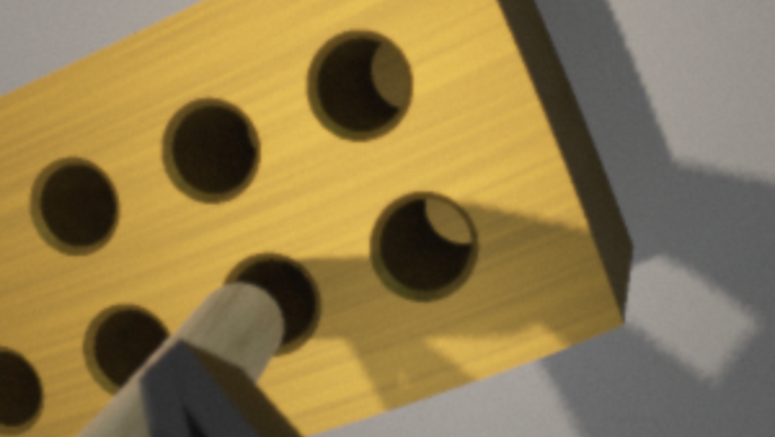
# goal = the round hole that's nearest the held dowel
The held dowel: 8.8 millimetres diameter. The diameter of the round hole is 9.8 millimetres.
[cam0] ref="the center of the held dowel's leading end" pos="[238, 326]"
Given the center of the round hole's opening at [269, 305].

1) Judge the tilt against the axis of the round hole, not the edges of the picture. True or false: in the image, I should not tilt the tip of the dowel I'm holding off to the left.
True

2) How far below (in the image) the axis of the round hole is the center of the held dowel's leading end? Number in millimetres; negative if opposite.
-0.5
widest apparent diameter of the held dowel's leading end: 88 px
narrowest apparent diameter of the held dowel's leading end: 85 px
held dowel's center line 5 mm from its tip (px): [229, 340]
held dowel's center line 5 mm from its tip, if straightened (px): [221, 339]
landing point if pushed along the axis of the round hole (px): [274, 300]
